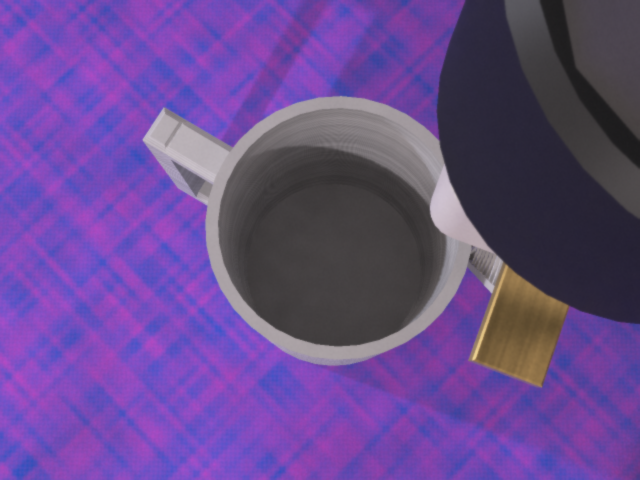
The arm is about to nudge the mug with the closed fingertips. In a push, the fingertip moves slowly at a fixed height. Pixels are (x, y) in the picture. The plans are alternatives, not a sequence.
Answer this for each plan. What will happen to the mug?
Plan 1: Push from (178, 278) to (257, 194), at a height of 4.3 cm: It slides, and turns clockwise by about 25° (seen from above).
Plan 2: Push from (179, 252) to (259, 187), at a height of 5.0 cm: It slides, and turns clockwise by about 25° (seen from above).
